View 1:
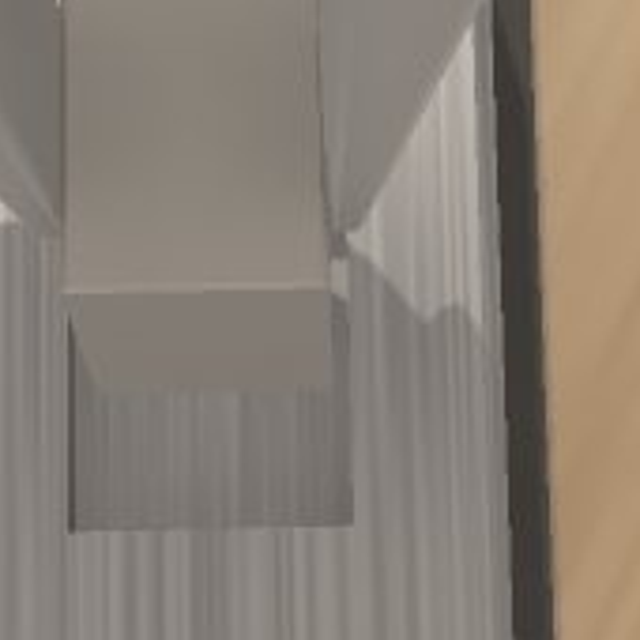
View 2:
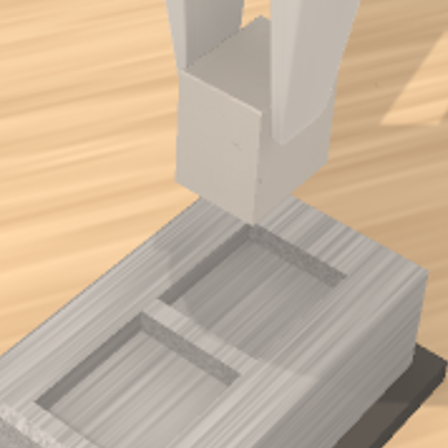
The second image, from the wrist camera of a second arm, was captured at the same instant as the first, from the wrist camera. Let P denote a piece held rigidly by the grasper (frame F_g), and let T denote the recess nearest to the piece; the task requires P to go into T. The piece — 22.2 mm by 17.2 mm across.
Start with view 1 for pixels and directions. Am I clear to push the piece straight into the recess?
Yes. It's lined up and straight, so slide it straight in.
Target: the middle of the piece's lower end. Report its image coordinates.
[213, 248]
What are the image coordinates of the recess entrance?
[209, 361]
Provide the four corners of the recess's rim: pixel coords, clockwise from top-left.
[67, 201], [346, 195], [353, 525], [68, 532]
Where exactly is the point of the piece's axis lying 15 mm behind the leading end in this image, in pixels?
[201, 177]
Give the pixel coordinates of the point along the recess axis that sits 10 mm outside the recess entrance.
[201, 327]
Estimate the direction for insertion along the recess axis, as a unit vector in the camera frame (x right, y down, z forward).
[-0.01, 0.20, 0.98]
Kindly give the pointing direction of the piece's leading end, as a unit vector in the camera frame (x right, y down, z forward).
[-0.01, 0.20, 0.98]
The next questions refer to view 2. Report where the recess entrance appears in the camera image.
[253, 286]
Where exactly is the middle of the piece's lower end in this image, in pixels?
[251, 173]
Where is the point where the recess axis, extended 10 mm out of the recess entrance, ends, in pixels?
[256, 248]
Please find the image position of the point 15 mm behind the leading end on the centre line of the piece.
[257, 108]
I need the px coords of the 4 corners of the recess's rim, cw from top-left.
[156, 298], [250, 220], [347, 275], [256, 360]
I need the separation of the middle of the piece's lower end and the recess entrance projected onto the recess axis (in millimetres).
28
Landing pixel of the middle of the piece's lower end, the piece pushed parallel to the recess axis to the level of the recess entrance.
[243, 283]
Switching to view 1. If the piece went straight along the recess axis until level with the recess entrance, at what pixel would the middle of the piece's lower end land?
[231, 353]
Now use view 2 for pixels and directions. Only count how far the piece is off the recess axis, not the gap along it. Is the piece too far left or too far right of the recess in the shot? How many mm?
Left, 2 mm
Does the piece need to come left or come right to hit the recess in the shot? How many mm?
Right, 2 mm
